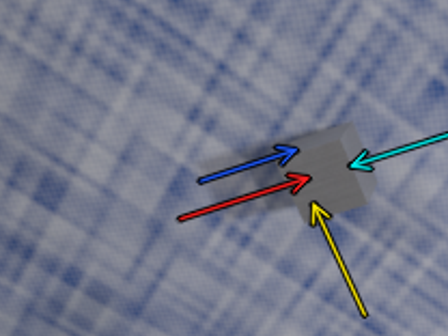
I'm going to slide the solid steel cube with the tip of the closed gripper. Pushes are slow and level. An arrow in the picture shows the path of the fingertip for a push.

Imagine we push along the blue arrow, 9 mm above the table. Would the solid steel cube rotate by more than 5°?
Yes
